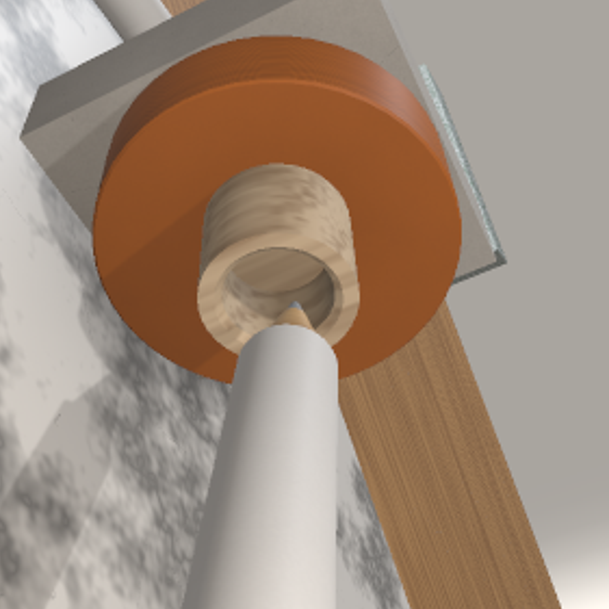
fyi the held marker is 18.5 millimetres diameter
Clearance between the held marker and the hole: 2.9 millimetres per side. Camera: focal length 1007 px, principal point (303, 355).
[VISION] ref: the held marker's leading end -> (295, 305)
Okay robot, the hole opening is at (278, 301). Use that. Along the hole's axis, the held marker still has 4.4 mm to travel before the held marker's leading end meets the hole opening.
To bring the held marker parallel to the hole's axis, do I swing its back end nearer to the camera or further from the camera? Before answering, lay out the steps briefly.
Leading end at (295, 305)
50 mm back along its center line: (281, 419)
If it were straight, that would be at (302, 481)
The difference has a component of 54.5 px nearer to the camera
At about 4.2 px/mm, that's 54.5 / 4.2 = 13.0 mm
Its back end leans asin(13.0 / 50) = 15° that way, so its leading end points further from the camera
=> further
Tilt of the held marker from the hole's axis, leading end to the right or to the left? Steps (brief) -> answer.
Leading end at (295, 305)
50 mm back along its center line: (281, 419)
If it were straight, that would be at (302, 481)
The difference has a component of 19.1 px to the left
At about 5.95 px/mm, that's 19.1 / 5.95 = 3.2 mm
Its back end leans asin(3.2 / 50) = 4° that way, so its leading end points to the right
=> right
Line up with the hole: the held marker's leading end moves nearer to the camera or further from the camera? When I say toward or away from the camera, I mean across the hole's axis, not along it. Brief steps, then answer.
Leading end at (295, 305), hole at (278, 301)
Gap along the axis ≈ 4.4 mm
Pushed straight in, it lands at (294, 293)
Its miss has a component of 7.4 px nearer to the camera
Scale that way ≈ 3.76 px/mm
Offset = 7.4 / 3.76 = 2.0 mm
=> further
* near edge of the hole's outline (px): (276, 253)
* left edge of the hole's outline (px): (221, 303)
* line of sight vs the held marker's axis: 22 degrees
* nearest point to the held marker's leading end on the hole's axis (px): (278, 313)
